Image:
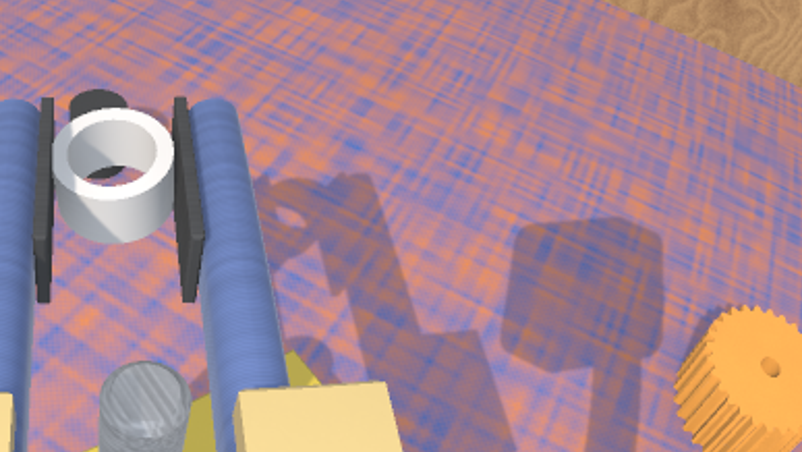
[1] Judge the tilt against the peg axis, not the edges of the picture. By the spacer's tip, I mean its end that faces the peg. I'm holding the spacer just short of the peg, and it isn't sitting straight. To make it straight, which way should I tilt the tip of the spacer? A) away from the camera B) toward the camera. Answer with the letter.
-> B

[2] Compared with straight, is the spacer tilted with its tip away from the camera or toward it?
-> It's tilted with its tip away from the camera.

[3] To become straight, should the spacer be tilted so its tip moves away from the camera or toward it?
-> It should be tilted so its tip moves toward the camera.

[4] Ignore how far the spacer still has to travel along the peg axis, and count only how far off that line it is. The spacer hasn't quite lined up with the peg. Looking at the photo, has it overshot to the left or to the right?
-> It has overshot to the left.

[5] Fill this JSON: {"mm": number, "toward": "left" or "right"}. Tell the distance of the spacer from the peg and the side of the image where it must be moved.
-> {"mm": 7.3, "toward": "right"}

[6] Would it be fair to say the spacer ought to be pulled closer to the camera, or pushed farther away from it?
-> pulled

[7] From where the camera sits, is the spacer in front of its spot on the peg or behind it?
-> behind

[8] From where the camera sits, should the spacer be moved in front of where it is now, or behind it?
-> in front

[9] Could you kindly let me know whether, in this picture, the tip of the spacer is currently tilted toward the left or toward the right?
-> The tip is tilted toward the right.

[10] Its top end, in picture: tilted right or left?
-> left

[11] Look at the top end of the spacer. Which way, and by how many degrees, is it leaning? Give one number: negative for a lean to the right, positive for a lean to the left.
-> +5°
